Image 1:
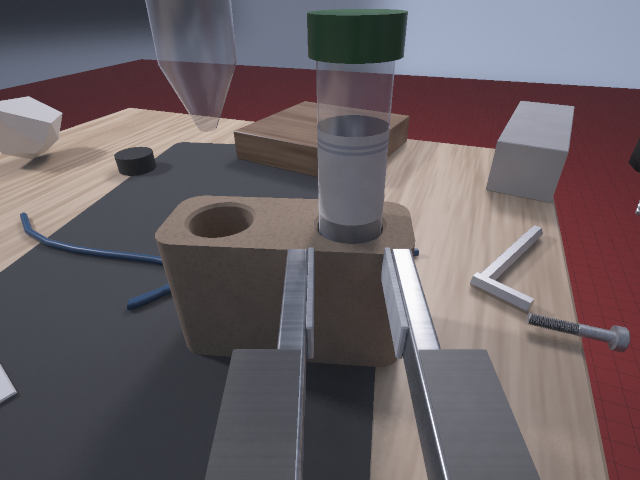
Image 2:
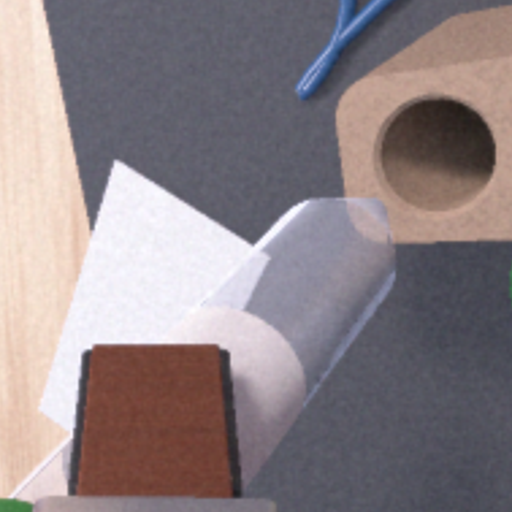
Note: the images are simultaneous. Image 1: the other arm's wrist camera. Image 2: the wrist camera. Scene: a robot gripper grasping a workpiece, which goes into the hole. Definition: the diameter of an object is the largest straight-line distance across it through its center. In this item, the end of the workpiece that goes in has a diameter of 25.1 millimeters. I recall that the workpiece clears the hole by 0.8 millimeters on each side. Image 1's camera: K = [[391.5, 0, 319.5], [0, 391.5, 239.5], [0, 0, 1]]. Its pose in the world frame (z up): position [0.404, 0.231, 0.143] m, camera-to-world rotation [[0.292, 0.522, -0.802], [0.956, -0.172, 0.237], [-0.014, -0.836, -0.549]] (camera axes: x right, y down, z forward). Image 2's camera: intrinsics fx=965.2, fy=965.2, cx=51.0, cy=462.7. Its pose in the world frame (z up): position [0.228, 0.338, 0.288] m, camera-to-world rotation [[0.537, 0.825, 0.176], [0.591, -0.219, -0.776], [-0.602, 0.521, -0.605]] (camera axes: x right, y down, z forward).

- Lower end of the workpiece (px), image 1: (207, 128)
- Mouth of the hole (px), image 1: (220, 218)
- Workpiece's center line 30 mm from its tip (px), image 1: (194, 37)
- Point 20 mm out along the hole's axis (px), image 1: (213, 173)
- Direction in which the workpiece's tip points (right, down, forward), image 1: [-0.03, 0.80, 0.59]
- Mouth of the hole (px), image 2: (434, 158)
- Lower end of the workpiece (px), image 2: (371, 211)
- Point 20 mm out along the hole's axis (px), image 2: (401, 188)
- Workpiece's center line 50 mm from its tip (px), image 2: (273, 327)
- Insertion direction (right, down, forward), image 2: [0.60, -0.52, 0.61]
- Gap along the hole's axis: 37 mm
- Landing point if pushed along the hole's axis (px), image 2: (436, 153)
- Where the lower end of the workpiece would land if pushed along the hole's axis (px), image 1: (223, 217)

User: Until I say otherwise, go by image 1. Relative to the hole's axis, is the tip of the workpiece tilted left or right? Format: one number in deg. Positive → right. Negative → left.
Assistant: -1

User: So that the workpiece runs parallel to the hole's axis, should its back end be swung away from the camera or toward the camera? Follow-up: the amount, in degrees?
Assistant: Away, 4 degrees
